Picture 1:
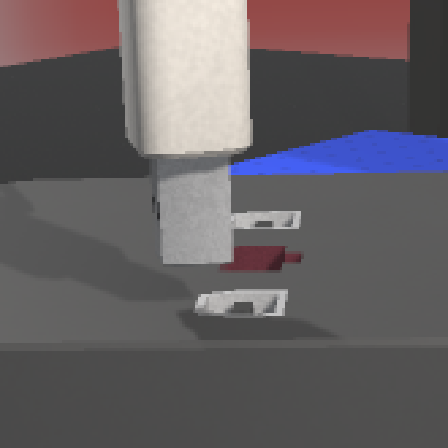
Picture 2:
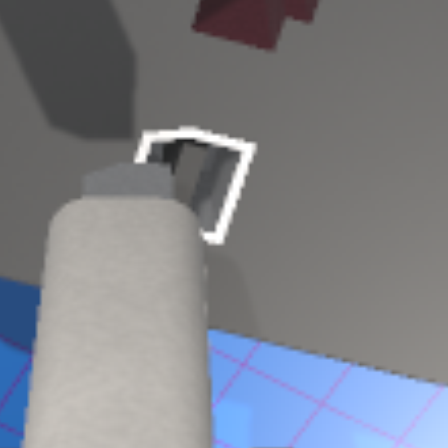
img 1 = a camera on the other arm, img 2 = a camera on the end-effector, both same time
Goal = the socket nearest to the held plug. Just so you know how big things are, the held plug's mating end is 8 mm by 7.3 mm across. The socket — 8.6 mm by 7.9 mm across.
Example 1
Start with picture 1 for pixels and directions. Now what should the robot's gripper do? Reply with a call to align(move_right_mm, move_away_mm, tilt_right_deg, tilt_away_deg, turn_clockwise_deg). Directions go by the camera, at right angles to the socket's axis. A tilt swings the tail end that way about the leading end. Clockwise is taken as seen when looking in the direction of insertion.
align(5.0, 0.3, 0, 0, 15)
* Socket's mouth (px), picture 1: [240, 303]
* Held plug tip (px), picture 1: [192, 258]
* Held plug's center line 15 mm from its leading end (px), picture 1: [186, 116]
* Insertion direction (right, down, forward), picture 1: [0.04, 0.91, 0.41]
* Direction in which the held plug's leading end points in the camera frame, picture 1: [0.04, 0.91, 0.41]
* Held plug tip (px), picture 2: [127, 204]
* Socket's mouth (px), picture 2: [185, 181]
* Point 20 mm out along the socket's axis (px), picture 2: [190, 304]
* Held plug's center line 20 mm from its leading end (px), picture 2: [123, 336]
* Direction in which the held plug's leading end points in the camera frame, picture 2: [0.01, -0.41, 0.91]
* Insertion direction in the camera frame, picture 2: [0.01, -0.41, 0.91]
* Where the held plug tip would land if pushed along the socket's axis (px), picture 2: [128, 174]
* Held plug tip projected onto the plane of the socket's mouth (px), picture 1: [194, 306]
